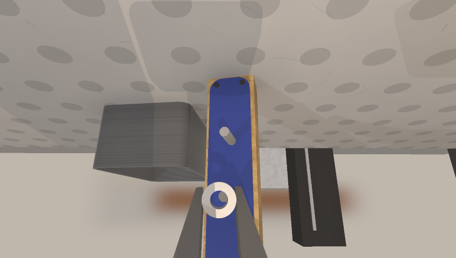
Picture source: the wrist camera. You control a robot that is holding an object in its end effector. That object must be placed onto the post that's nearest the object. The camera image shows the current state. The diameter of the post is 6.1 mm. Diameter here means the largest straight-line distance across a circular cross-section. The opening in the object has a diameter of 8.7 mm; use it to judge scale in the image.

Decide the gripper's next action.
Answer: Swing the object's rear end 14 degrees left and 7 degrees up in the image, pivoting on its leading end. Shift the object 1.4 mm up in the image. Then slide it straight on.

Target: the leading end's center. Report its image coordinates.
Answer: [219, 198]

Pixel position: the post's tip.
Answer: [223, 196]

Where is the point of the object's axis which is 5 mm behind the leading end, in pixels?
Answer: [219, 199]

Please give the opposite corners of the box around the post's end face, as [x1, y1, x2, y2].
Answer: [218, 190, 229, 201]

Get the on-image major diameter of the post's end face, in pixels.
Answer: 11

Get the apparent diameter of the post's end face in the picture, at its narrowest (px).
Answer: 11

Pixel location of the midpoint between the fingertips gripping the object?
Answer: [218, 192]

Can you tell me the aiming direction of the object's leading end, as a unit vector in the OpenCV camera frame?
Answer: [-0.04, 0.19, 0.98]

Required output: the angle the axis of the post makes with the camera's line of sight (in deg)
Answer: 13

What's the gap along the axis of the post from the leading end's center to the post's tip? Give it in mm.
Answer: Can't tell exactly when looking along the axis: roughly 0 to 15 mm. A side view would settle it.

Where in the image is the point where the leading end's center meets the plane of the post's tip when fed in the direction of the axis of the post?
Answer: [224, 198]
